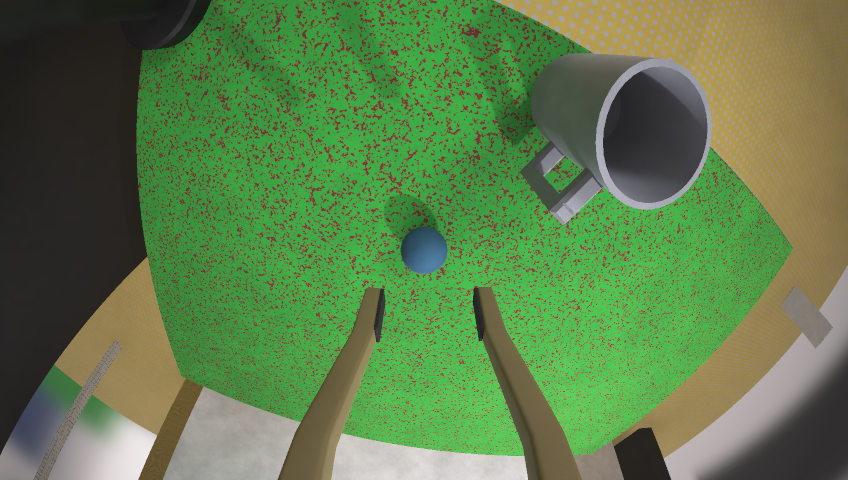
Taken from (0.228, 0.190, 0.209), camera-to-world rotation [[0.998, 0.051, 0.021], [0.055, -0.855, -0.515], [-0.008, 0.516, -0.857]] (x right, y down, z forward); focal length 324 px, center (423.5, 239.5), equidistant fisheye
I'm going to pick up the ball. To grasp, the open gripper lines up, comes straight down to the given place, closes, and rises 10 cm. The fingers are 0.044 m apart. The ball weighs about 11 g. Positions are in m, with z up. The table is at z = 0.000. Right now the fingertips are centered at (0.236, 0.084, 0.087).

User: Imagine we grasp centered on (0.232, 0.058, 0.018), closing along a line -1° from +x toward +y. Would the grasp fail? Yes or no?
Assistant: No
